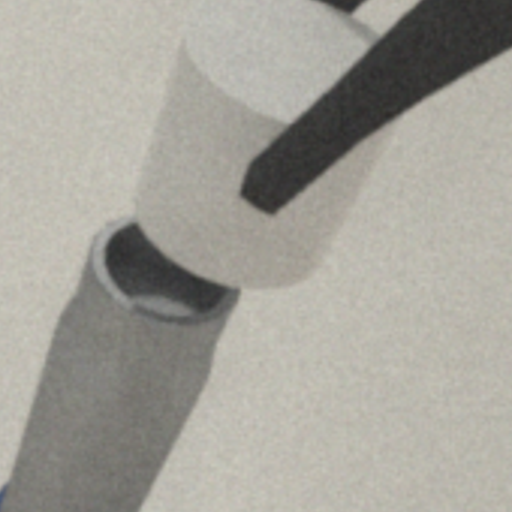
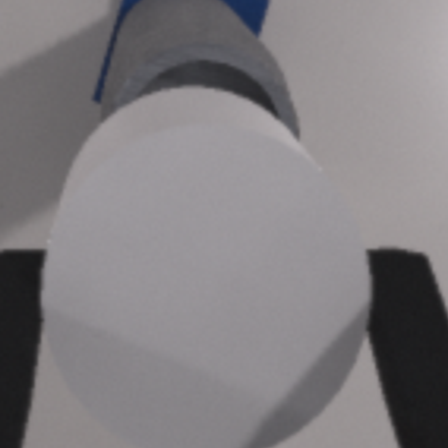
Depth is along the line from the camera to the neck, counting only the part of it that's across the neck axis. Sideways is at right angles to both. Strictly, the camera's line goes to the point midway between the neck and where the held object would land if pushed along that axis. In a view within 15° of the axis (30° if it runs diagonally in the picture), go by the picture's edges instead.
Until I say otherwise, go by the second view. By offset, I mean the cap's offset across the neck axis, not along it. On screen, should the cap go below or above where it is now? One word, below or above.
above
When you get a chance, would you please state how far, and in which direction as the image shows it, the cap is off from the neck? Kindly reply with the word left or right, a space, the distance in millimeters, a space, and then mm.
left 2.3 mm
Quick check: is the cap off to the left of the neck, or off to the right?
It's off to the left.
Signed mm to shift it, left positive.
-2.3 mm
